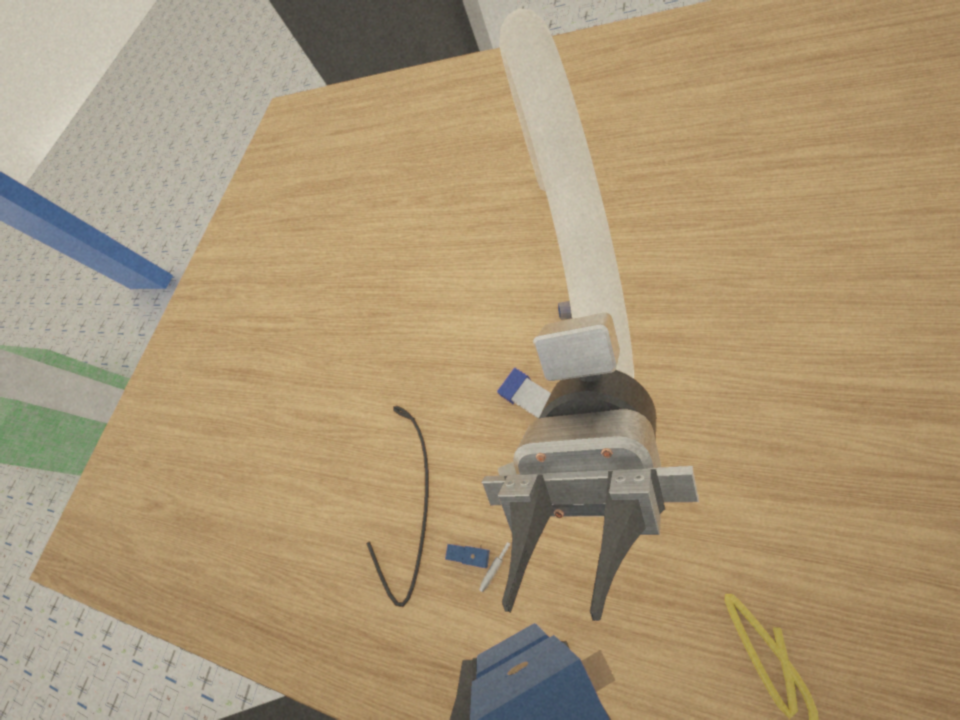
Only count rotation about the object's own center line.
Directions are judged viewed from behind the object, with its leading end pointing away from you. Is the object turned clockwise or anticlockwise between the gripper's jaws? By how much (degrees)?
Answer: Anticlockwise, 25°
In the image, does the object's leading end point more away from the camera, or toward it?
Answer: Away
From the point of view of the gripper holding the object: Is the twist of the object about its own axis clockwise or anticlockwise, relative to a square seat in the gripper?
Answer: Anticlockwise
